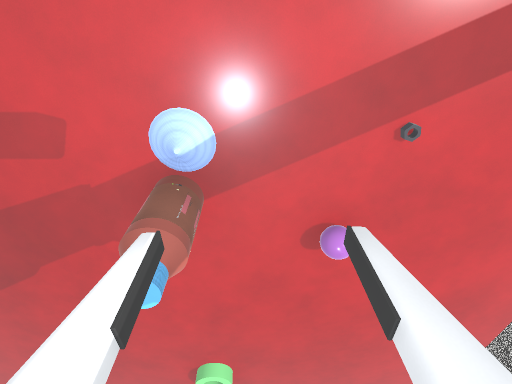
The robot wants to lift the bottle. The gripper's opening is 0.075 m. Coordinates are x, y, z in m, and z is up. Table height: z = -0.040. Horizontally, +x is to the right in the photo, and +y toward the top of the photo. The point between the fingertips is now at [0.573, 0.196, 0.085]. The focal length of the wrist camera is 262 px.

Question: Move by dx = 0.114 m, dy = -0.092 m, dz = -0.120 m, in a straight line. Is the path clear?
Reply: No

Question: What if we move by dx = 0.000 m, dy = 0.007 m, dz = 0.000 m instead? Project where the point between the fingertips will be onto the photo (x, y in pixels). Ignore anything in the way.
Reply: [254, 224]

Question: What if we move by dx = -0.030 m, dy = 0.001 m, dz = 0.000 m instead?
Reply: [180, 235]
